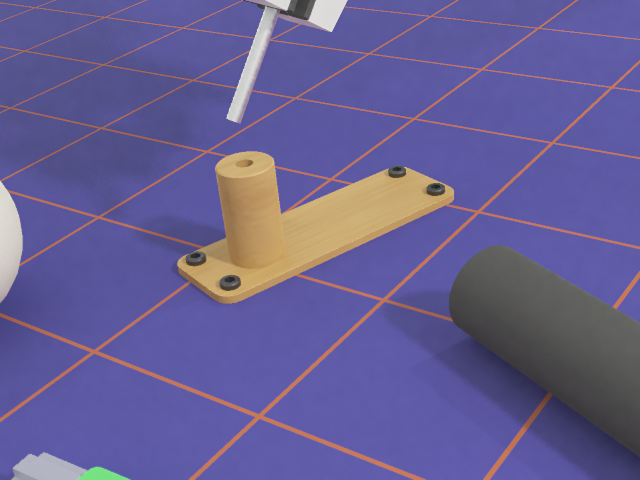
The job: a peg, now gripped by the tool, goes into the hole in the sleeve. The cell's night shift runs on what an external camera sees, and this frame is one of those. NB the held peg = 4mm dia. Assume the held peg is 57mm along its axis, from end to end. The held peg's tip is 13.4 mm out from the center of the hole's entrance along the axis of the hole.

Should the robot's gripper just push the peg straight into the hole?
No. Tilt the peg's tail end 28° left and 21° toward the camera, pivoting on its lower end. Move the peg 1 mm right and 1 mm away from the camera. Then slide it straight in.

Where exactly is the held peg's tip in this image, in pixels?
[233, 121]

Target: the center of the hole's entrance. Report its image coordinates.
[244, 163]

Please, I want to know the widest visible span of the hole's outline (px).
18 px

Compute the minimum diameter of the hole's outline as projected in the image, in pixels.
8 px

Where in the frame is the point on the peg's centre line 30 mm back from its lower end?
[270, 14]

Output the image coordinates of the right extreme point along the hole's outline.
[253, 162]

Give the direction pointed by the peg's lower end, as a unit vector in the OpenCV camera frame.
[-0.34, 0.93, 0.10]

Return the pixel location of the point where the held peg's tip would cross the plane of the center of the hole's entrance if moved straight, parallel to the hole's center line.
[239, 166]

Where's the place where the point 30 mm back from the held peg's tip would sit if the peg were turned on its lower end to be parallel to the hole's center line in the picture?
[217, 12]
